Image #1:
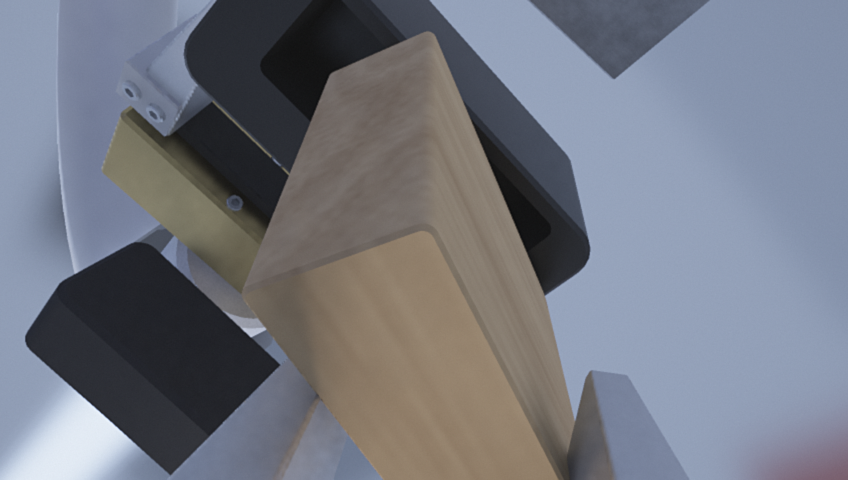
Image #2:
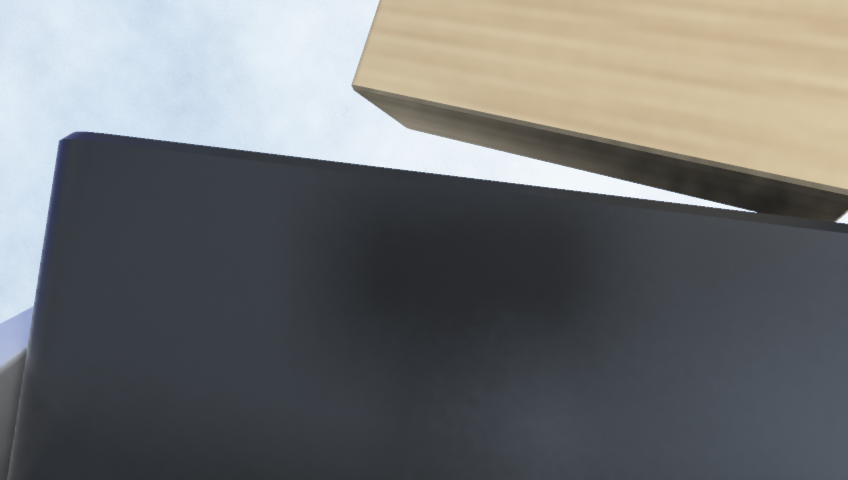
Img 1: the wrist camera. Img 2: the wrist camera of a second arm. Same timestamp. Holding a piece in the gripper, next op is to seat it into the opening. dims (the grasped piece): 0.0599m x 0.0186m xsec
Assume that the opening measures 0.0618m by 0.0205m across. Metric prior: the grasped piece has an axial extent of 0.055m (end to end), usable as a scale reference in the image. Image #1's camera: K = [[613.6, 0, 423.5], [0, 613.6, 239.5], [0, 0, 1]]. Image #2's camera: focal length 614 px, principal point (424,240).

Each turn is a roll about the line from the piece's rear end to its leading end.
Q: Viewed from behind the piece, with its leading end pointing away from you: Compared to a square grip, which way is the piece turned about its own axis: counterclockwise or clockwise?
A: Counterclockwise
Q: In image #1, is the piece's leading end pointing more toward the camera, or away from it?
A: Away
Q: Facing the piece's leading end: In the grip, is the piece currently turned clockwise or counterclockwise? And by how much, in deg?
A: Clockwise, 27°
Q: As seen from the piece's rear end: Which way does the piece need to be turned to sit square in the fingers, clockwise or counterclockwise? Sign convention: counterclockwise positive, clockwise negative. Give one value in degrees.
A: -27
